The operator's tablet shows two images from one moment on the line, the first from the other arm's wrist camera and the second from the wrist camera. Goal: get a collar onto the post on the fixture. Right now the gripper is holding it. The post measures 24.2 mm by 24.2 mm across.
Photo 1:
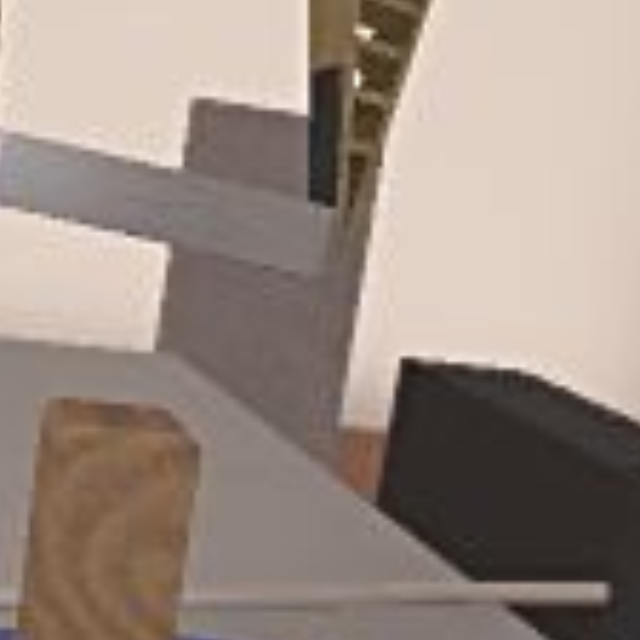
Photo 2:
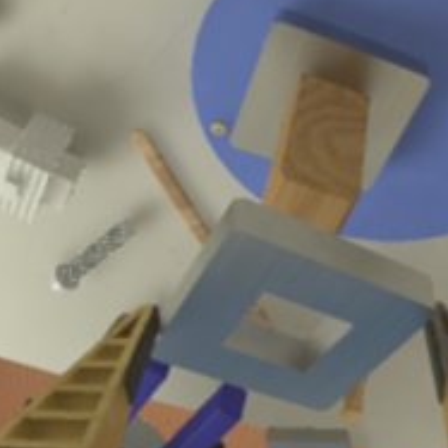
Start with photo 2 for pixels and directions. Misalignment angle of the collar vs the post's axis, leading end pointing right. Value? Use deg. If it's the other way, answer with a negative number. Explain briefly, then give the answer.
Leading end at (287, 302)
10 mm back along its center line: (286, 331)
If it were straight, that would be at (282, 331)
The difference has a component of 3.9 px right
At about 3.92 px/mm, that's 3.9 / 3.92 = 1.0 mm
Its rear end leans asin(1.0 / 10) = 6° that way, so its leading end points left
Answer: -6

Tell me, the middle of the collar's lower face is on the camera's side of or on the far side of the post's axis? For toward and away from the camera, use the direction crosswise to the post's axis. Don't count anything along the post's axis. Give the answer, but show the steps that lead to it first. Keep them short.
Photo 2: leading end at (287, 302), post at (306, 214)
Photo 1: leading end at (149, 233), post at (121, 415)
Let g be the gap along the axis, d the offset away from photo 2's camera, and s the offset to the right in photo 2
s ≈ -0.8 mm
In photo 2 it looks 23.7 mm out along the axis: 0.68 g + 0.73 d = 23.7
In photo 1 it looks 30.4 mm out along the axis: 0.98 g - 0.18 d + 0.07 s = 30.4
Solving: g = 31.6 mm, d = 3.0 mm
Answer: Far side

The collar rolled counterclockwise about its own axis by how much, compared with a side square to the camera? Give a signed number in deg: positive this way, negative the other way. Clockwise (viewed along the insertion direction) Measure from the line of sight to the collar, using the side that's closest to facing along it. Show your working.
Across its leading end, its midline runs from (189, 265) to (375, 334)
Square to the camera, that would run from (182, 297) to (392, 306)
So it's rolled about 26° clockwise
Answer: -26

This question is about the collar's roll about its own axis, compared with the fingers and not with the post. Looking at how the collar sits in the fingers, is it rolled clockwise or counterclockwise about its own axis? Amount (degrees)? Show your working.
Across its leading end, its midline runs from (189, 265) to (375, 334)
Square in the fingers, that would run from (183, 303) to (393, 301)
So it's rolled about 31° clockwise
Answer: Clockwise, 31 degrees

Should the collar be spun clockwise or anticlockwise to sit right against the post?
anticlockwise

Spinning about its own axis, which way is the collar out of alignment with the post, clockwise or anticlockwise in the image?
It's out clockwise.
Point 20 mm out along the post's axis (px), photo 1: (137, 299)
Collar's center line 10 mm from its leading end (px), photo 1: (163, 175)
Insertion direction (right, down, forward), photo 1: [-0.15, 0.97, 0.20]
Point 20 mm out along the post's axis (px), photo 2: (297, 263)
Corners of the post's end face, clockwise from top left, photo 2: (284, 179), (351, 202), (326, 247), (263, 226)
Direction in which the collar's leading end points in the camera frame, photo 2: [-0.01, -0.77, 0.64]
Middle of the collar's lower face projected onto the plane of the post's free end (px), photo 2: (302, 221)
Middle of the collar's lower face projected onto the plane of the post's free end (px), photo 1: (123, 418)

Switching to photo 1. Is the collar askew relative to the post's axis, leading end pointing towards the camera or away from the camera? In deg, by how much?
Towards, 3 degrees

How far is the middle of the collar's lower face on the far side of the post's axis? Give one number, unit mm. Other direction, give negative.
-3.0

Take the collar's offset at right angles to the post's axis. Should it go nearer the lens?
No
